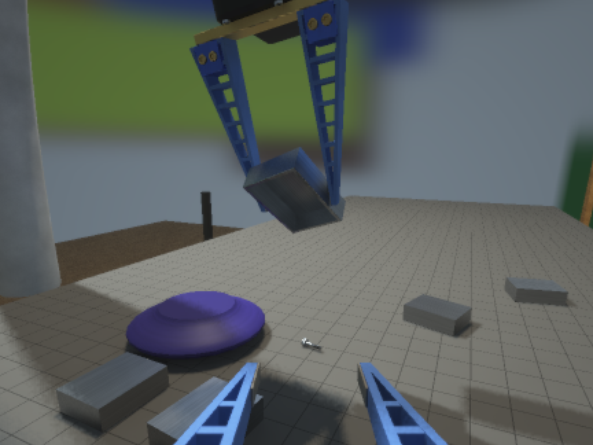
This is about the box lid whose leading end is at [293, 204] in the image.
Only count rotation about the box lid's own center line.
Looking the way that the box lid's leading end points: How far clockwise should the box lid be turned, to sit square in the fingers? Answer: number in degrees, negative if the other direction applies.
-14
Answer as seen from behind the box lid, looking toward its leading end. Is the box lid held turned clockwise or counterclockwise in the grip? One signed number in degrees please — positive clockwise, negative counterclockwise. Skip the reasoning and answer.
14
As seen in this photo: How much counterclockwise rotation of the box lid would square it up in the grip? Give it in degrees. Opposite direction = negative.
-14
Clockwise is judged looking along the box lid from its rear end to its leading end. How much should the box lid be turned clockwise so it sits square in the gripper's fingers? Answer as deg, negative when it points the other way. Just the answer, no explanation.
-14
